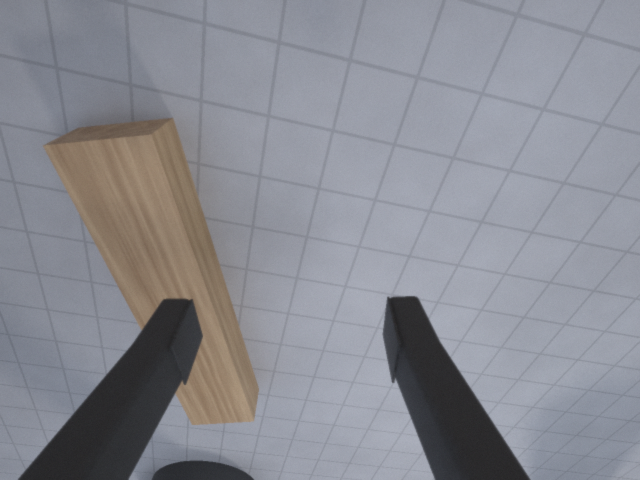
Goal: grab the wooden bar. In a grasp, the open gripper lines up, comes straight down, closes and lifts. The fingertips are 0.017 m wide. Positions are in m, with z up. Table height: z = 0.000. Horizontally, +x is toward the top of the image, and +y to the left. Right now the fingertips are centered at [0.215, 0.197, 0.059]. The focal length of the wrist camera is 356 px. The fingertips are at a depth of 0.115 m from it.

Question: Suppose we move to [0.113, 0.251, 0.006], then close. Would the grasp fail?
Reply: No.

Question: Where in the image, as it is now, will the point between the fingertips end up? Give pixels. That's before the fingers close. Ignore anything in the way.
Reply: [215, 374]

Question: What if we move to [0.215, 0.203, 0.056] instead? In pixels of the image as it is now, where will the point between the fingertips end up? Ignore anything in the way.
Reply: [273, 310]

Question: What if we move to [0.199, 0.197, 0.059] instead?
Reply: [293, 350]
